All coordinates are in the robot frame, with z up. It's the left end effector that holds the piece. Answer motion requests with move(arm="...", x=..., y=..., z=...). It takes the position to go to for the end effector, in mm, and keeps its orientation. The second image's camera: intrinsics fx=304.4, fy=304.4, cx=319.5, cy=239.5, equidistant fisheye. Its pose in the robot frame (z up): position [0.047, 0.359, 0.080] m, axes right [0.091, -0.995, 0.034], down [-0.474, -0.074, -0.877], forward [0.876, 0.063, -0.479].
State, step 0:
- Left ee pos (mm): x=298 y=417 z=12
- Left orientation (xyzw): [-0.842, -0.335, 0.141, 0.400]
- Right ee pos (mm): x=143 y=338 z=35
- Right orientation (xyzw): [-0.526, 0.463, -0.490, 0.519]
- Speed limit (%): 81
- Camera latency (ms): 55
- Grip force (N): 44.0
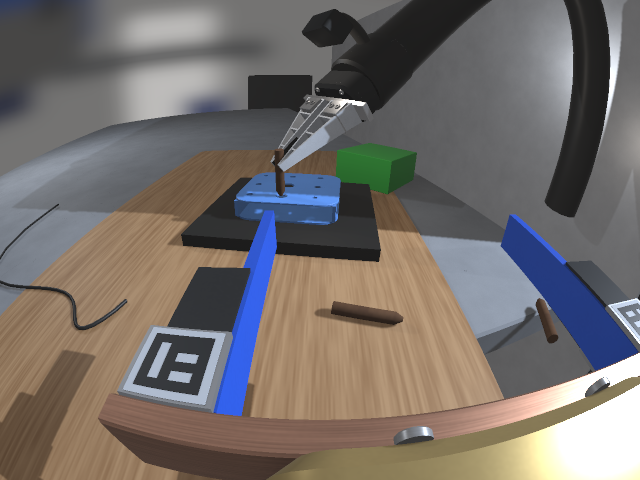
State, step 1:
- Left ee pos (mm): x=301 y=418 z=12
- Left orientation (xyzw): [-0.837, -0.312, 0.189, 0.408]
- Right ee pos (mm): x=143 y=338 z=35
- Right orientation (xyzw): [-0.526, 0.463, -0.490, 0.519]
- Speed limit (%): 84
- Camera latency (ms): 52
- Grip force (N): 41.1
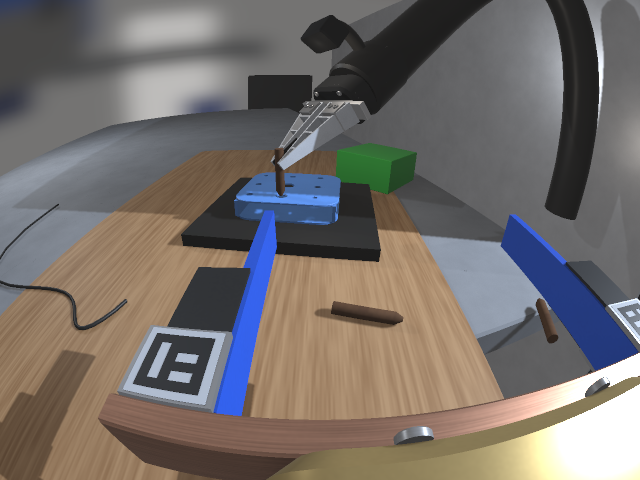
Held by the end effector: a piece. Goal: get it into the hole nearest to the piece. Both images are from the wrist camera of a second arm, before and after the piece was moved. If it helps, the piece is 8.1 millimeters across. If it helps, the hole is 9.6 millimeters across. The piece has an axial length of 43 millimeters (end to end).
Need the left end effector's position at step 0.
x=298 y=417 z=12
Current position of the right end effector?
x=143 y=338 z=35
